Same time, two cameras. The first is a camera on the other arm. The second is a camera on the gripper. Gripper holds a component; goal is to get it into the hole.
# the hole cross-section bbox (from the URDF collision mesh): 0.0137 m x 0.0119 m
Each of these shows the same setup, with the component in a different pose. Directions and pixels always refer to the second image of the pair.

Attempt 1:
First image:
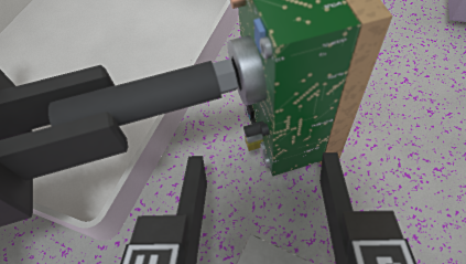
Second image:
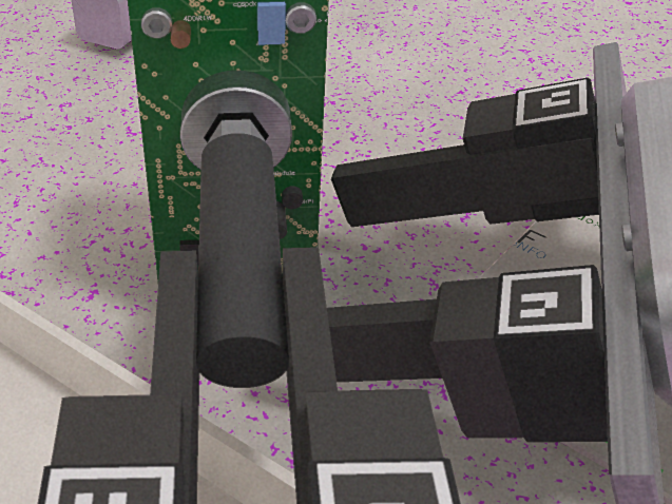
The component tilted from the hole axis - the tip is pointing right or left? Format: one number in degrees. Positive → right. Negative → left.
0
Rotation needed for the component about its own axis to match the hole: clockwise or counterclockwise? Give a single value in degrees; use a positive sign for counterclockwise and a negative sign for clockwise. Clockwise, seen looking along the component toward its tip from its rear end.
0
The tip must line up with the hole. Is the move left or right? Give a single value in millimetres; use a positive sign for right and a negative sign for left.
0
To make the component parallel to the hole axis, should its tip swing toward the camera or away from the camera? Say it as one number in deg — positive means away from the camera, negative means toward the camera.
0

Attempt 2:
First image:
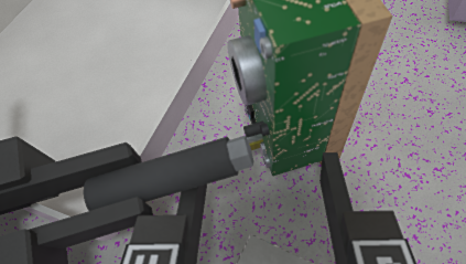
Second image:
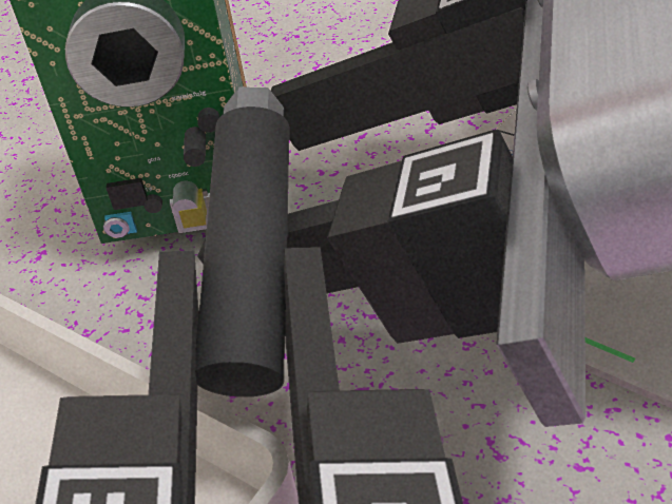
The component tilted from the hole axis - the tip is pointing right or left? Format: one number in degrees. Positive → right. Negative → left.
+3
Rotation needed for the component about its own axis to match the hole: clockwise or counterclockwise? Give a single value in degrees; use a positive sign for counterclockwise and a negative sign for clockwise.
+9
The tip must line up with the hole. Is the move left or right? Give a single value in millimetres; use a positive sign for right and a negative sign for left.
-26
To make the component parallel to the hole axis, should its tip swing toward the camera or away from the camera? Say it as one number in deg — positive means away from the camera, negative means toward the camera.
+13

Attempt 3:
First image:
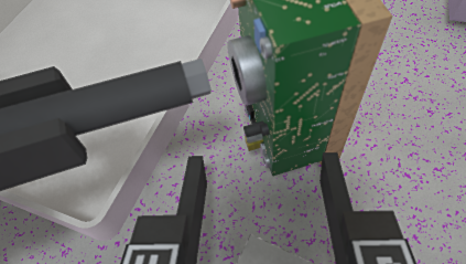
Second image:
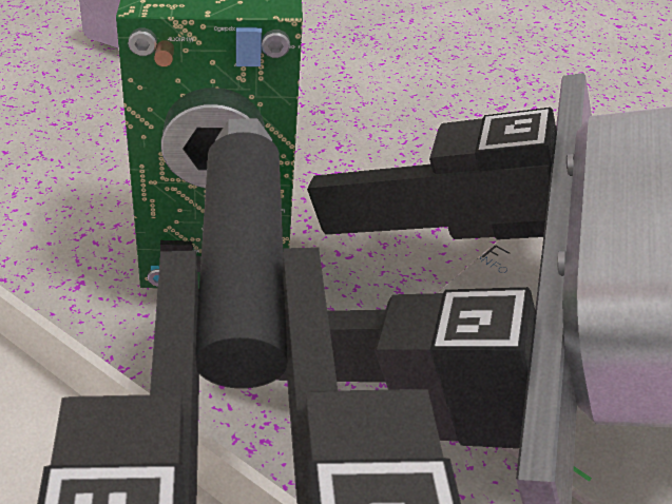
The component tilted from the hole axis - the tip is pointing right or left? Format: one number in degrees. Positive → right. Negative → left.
-1
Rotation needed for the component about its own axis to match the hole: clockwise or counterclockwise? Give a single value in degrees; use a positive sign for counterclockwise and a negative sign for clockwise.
-2
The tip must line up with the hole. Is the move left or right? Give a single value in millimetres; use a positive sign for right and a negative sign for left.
-6
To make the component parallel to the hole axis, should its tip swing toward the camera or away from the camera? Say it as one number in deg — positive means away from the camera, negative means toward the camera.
0

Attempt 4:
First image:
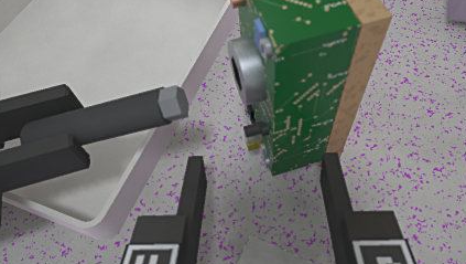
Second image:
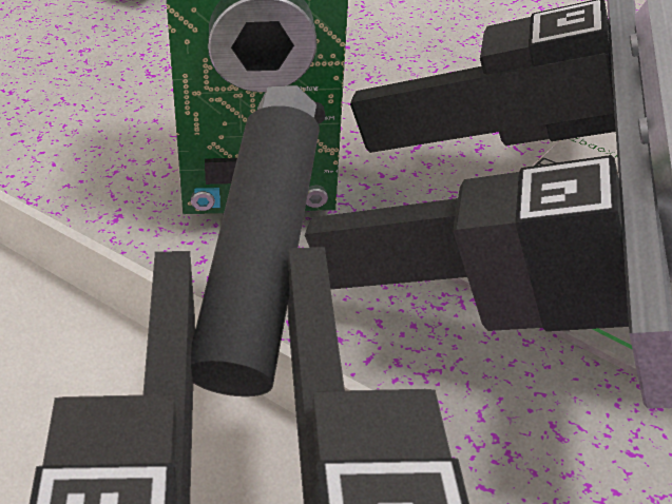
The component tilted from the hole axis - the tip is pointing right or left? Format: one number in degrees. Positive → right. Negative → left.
+13
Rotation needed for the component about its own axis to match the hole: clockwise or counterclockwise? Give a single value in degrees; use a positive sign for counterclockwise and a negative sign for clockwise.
-11
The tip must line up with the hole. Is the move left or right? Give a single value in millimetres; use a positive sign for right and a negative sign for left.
-4
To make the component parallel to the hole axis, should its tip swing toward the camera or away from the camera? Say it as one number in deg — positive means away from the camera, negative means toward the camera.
+13

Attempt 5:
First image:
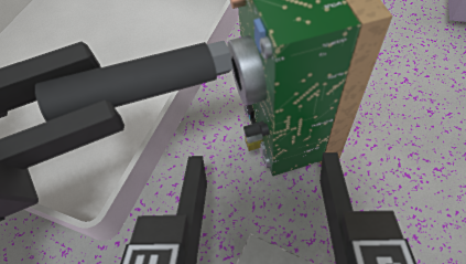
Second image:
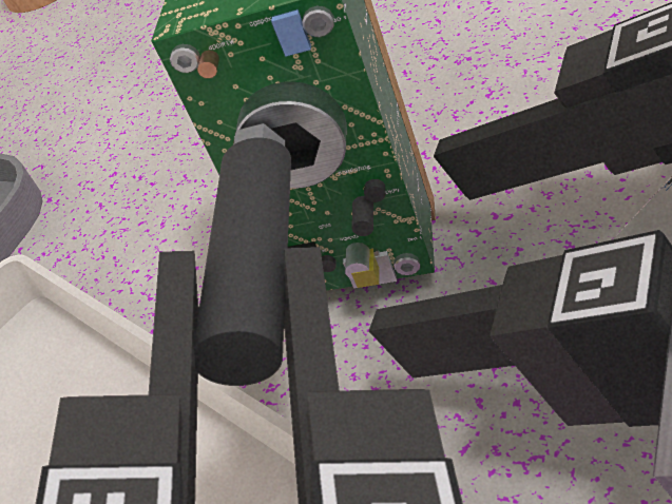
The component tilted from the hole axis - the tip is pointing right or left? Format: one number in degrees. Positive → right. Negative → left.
-2
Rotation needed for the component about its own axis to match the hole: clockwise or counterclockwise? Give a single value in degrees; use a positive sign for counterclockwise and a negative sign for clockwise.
+2
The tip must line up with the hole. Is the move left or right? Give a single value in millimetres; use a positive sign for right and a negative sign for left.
+7
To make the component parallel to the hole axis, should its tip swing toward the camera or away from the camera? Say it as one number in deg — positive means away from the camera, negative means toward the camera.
-6

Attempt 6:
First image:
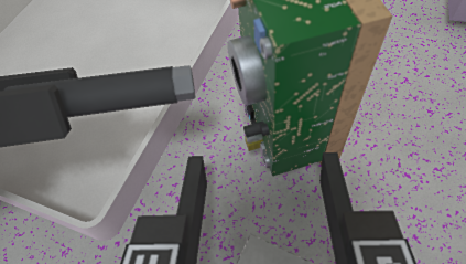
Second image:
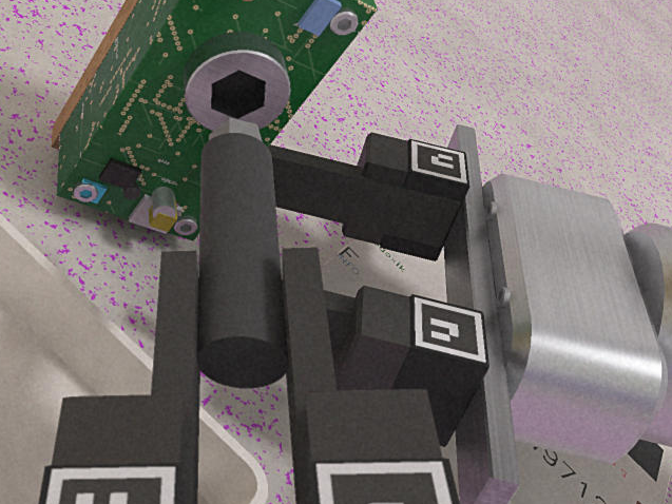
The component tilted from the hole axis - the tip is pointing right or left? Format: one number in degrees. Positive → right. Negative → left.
+4
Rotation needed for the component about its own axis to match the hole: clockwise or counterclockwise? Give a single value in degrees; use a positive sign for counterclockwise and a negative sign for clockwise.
-15
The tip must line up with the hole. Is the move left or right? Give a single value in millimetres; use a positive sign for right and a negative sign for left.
+2
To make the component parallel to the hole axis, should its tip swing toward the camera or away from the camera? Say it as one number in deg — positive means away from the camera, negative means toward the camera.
-7
